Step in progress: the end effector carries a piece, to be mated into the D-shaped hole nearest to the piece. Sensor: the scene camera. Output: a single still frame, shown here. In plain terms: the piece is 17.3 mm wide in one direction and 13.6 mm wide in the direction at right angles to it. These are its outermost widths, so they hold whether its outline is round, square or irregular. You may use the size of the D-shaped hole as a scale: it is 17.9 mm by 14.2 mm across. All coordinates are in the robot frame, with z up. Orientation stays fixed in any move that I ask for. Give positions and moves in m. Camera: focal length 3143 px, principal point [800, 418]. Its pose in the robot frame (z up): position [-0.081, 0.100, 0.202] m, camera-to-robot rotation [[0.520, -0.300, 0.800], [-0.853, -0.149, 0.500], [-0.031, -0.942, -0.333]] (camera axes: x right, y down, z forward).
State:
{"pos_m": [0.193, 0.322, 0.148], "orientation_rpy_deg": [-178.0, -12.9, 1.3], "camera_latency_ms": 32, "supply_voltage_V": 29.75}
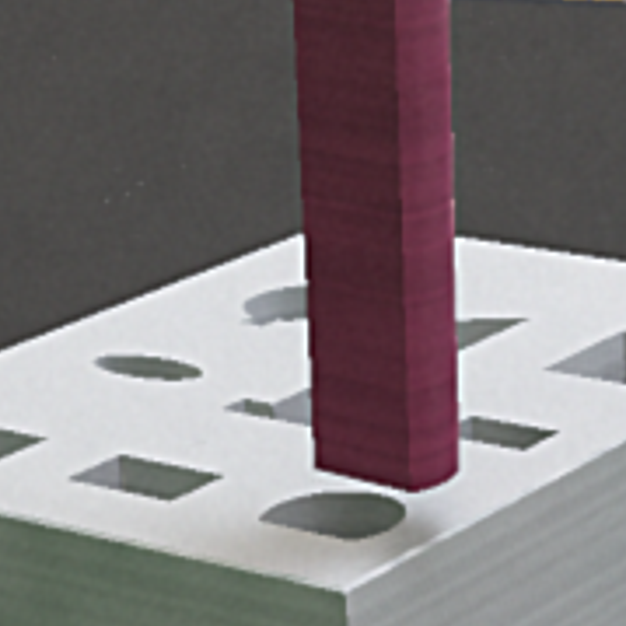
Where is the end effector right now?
[0.193, 0.322, 0.148]

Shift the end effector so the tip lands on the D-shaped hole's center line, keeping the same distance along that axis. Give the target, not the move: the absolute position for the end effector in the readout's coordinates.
[0.194, 0.332, 0.148]

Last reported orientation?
[-178.0, -12.9, 1.3]
